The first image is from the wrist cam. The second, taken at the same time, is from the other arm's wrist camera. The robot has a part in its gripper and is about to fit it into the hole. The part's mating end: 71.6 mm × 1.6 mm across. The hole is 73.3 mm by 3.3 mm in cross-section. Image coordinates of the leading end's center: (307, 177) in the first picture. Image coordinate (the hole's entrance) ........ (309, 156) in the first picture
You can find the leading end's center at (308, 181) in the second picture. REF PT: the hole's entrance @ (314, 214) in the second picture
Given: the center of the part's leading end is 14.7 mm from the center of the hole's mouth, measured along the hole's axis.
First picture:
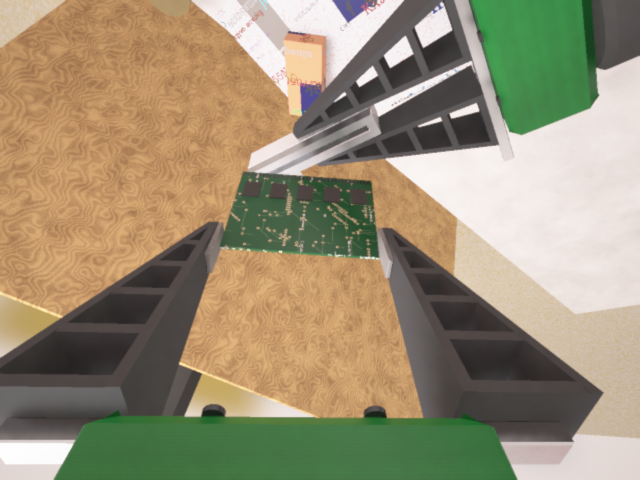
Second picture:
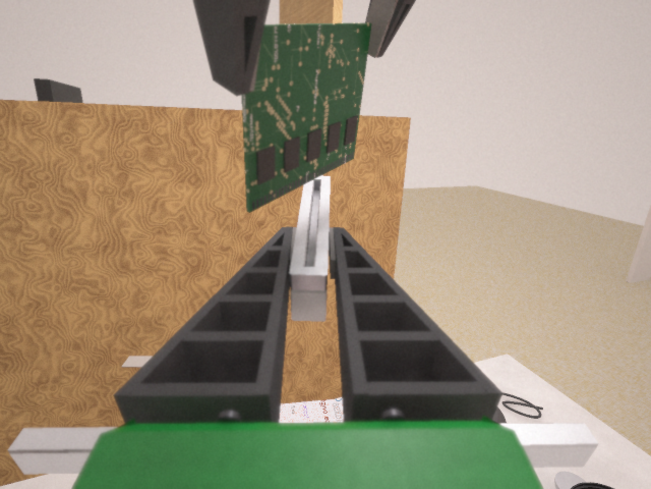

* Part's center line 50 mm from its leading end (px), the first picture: (300, 241)
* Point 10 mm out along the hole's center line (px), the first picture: (309, 166)
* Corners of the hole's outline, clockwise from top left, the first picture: (257, 178), (366, 125), (369, 130), (260, 182)
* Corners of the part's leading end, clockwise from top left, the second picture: (249, 210), (349, 159), (352, 159), (252, 211)
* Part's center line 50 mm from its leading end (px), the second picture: (317, 48)
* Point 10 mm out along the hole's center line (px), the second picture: (314, 194)
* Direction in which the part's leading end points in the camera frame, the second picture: [-0.08, 0.82, 0.57]
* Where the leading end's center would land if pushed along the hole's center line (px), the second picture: (308, 211)
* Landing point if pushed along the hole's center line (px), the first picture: (308, 160)
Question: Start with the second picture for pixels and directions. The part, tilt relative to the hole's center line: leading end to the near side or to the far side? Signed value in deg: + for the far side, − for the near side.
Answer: 0
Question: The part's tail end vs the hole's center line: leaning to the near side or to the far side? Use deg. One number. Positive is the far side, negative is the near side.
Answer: 0
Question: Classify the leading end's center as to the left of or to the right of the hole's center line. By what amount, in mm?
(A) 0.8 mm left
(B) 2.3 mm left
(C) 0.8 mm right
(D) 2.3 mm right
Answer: B
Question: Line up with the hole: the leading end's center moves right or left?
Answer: Right
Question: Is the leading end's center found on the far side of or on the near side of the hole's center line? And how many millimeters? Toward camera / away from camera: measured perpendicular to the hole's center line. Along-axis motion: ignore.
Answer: Far side, 2.7 mm
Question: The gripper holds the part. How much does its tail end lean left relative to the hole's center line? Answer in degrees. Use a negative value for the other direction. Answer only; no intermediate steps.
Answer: -3
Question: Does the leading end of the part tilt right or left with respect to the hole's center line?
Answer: Left
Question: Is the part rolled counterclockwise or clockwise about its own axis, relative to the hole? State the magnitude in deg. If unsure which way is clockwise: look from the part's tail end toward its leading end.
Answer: Clockwise, 33°
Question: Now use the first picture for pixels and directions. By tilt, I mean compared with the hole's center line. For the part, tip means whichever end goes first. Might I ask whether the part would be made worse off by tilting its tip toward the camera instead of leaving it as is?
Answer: No
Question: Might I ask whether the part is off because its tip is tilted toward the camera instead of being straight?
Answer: No
